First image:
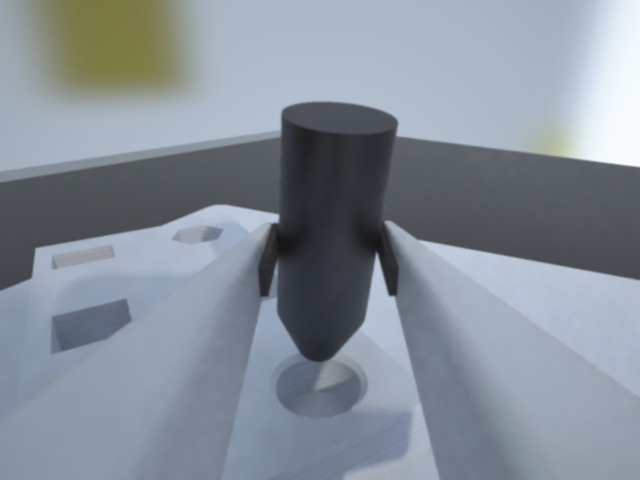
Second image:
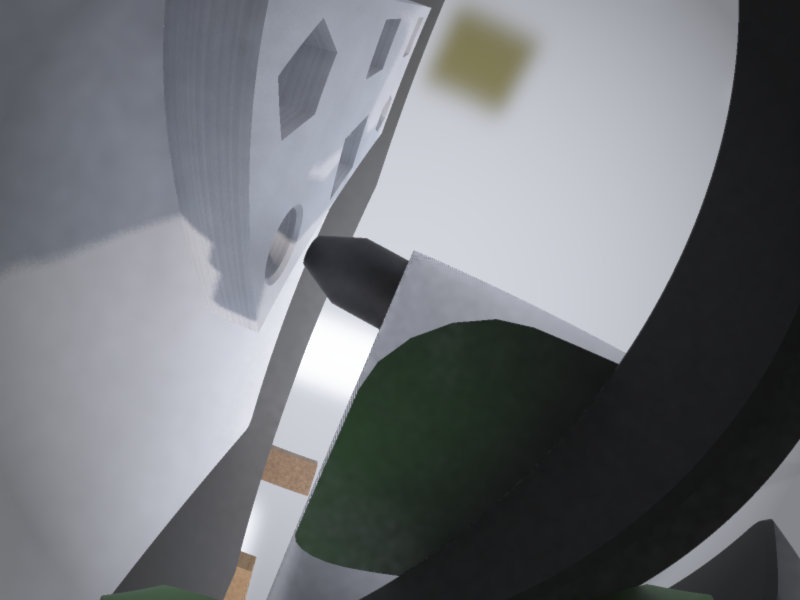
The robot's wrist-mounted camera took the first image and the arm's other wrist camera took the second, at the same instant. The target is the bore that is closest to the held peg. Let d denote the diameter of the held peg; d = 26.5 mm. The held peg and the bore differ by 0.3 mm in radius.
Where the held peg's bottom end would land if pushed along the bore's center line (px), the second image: (289, 241)
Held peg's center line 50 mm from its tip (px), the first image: (331, 204)
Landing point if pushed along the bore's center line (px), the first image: (318, 370)

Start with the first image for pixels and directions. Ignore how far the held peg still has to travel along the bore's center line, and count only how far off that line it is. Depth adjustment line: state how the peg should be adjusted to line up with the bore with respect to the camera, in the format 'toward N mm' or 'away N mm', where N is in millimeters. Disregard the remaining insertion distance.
toward 5 mm
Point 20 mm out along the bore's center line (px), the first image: (317, 327)

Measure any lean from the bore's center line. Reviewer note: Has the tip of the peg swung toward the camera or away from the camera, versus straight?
The tip has swung 8.5° away from the camera.
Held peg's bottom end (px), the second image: (312, 250)
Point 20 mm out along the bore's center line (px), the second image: (336, 264)
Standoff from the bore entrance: 10 mm
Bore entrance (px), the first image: (318, 380)
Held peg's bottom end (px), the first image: (317, 346)
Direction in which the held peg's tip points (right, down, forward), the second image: [-0.88, -0.48, -0.03]
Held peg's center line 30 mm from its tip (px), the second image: (384, 289)
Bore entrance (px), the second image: (284, 245)

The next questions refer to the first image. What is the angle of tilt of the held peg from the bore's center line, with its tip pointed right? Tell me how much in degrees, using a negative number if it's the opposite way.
-4.4

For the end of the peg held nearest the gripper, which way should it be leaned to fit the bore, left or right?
left
